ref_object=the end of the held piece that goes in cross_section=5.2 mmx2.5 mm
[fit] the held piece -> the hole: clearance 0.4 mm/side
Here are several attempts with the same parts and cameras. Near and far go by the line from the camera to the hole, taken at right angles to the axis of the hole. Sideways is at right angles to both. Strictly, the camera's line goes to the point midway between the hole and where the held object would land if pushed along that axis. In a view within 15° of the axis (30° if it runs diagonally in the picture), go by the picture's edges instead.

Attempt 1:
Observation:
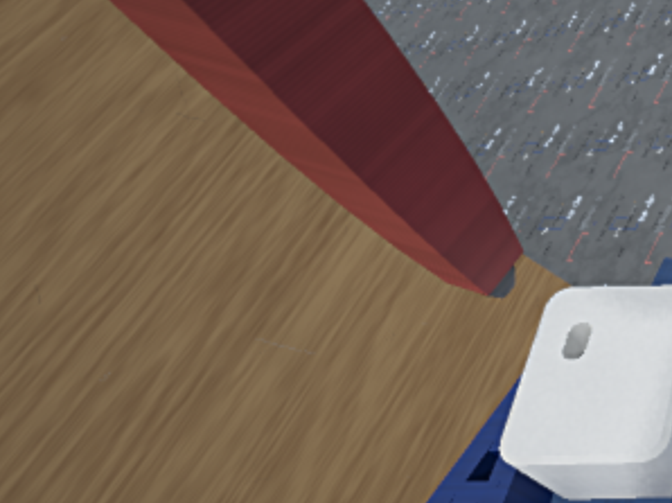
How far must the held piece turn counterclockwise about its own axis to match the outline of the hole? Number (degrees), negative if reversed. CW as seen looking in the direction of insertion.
18.4

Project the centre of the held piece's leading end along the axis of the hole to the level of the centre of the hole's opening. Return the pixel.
(558, 342)

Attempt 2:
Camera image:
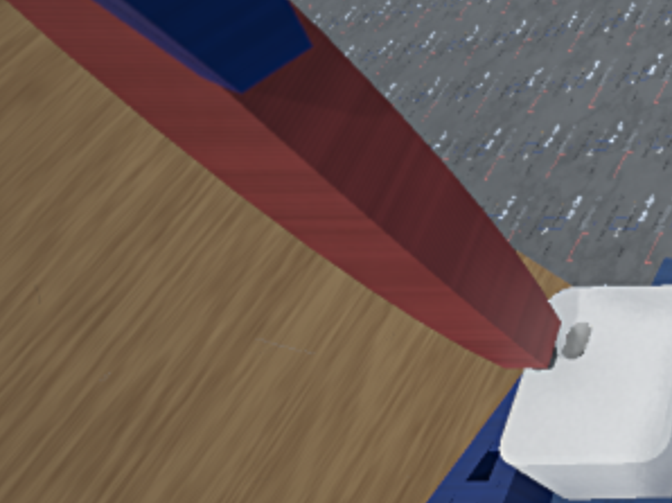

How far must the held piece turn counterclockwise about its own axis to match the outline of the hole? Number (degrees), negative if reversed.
0.7

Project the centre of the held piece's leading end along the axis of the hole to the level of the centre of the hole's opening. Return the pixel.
(551, 361)

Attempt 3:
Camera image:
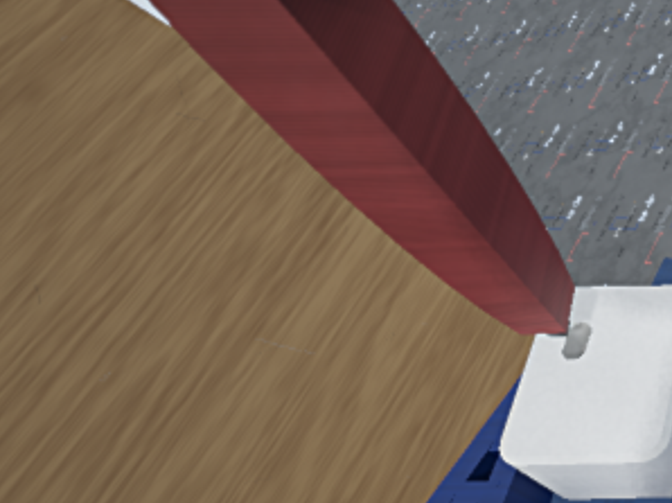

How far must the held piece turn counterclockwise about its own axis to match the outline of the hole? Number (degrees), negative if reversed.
-4.5

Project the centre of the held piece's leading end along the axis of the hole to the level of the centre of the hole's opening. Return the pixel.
(576, 341)

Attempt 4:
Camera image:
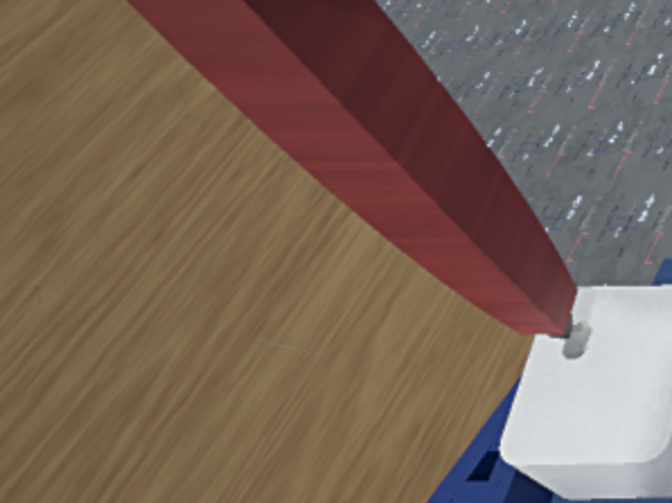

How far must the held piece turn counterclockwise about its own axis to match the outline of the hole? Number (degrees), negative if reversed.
0.0

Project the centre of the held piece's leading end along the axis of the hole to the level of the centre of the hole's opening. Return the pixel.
(576, 340)

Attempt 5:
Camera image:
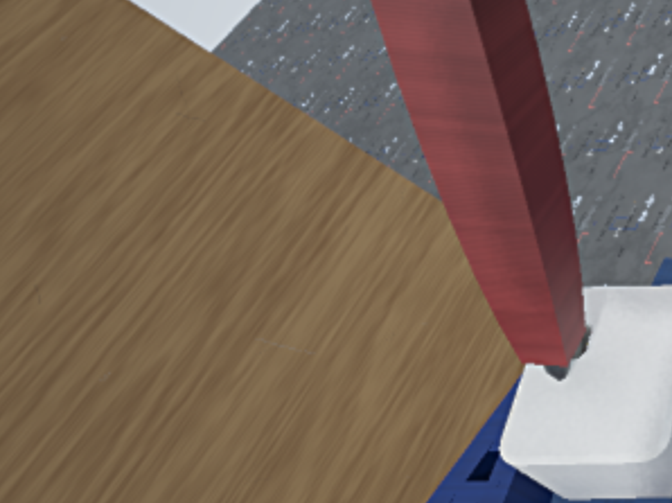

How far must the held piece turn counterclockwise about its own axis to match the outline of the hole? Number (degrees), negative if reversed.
-0.9

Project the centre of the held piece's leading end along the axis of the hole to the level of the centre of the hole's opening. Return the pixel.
(566, 377)

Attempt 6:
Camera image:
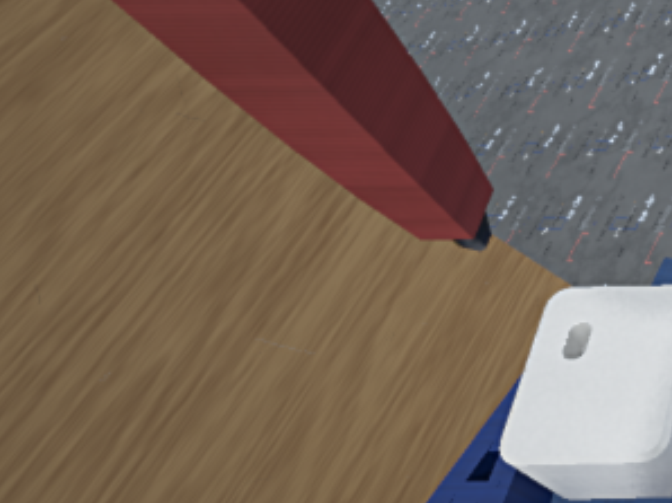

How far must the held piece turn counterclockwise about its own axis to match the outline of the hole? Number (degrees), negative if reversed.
0.0

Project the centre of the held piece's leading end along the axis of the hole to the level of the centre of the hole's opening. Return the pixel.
(576, 341)

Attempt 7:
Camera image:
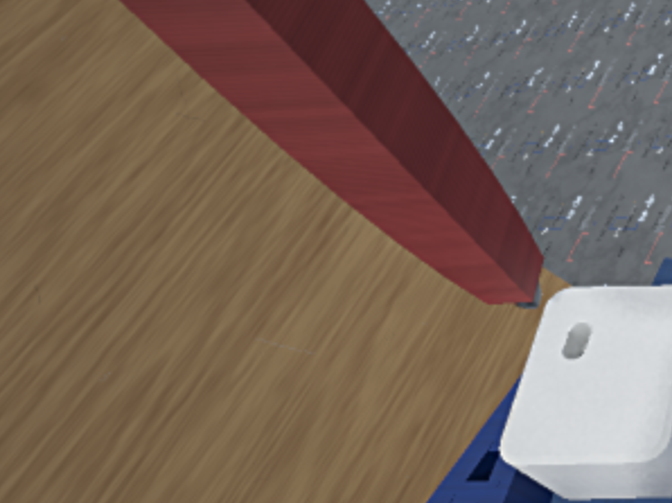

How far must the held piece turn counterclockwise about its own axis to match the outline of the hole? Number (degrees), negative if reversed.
-4.2

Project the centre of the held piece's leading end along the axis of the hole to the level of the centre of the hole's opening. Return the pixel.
(558, 325)

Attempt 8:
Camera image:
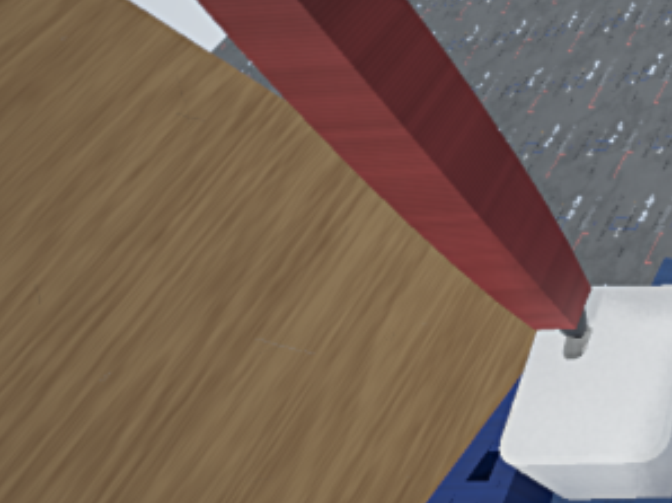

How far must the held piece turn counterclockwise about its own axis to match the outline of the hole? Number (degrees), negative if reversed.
0.9

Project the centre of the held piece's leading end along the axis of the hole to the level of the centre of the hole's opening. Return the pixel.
(585, 334)
